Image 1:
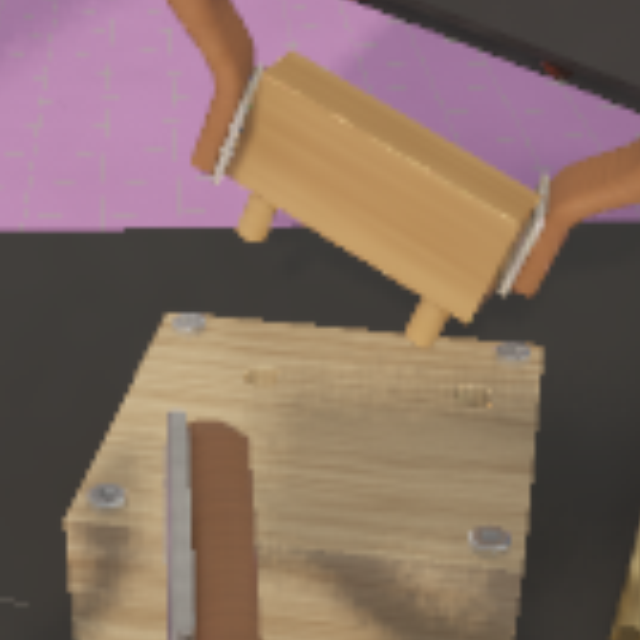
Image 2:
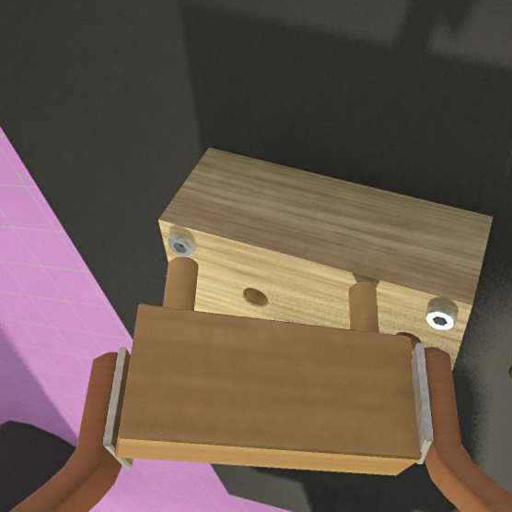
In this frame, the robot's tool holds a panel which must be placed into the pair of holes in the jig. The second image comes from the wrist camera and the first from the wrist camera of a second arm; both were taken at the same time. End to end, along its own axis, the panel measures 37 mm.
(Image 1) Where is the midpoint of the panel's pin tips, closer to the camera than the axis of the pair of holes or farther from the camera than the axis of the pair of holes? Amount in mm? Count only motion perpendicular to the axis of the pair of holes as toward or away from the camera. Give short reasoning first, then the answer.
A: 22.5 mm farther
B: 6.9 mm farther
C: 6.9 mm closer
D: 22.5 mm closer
Image 1: leading end at (334, 285), pair of holes at (367, 386)
Image 2: leading end at (276, 275), pair of holes at (329, 319)
Let g be the gap along the axis, d the offset away from image 1's camera, and s the offset to the right in image 1
s ≈ -6.6 mm
In image 1 it looks 18.6 mm out along the axis: 0.84 g + 0.54 d + 0.01 s = 18.6
In image 2 it looks -4.1 mm out along the axis: 0.83 g - 0.52 d - 0.18 s = -4.1
Solving: g = 7.7 mm, d = 22.5 mm
Answer: A
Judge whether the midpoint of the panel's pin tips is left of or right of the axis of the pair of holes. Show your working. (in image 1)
Leading end at (334, 285), pair of holes at (367, 386)
Gap along the axis ≈ 7.8 mm
Pushed straight in, it lands at (333, 321)
Its miss has a component of 36.3 px left
Scale that way ≈ 5.48 px/mm
Offset = 36.3 / 5.48 = 6.6 mm
Answer: Left
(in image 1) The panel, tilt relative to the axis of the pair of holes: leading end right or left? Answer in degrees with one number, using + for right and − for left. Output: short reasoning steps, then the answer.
Leading end at (334, 285)
30 mm back along its center line: (389, 163)
If it were straight, that would be at (336, 138)
The difference has a component of 52.7 px right
At about 5.65 px/mm, that's 52.7 / 5.65 = 9.3 mm
Its rear end leans asin(9.3 / 30) = 18° that way, so its leading end points left
Answer: -18
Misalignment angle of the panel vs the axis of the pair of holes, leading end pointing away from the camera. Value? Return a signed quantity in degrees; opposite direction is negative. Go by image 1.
+12
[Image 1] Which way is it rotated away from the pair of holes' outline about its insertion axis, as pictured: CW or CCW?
CW
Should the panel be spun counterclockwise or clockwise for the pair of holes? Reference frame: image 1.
Counterclockwise
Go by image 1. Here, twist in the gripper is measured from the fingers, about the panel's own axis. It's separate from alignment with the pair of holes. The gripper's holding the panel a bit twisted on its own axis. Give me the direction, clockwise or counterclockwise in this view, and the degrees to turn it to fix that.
Counterclockwise, 17°
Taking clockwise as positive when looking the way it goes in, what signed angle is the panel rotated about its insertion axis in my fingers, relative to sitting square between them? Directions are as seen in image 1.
17°
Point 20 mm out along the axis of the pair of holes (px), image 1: (371, 287)
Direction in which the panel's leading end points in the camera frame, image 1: [-0.24, 0.76, 0.60]
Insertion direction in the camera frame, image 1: [0.05, 0.91, 0.41]
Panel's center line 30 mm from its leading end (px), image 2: (271, 419)
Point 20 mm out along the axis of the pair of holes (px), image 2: (299, 391)
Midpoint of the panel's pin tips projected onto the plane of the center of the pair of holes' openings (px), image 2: (289, 248)
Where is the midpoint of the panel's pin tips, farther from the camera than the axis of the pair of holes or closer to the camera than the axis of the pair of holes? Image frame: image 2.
Closer
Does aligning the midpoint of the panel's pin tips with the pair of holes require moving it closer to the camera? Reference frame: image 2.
No
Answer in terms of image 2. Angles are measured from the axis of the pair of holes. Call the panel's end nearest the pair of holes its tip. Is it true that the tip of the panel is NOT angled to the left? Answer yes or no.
no
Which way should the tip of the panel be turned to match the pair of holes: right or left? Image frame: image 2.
Right
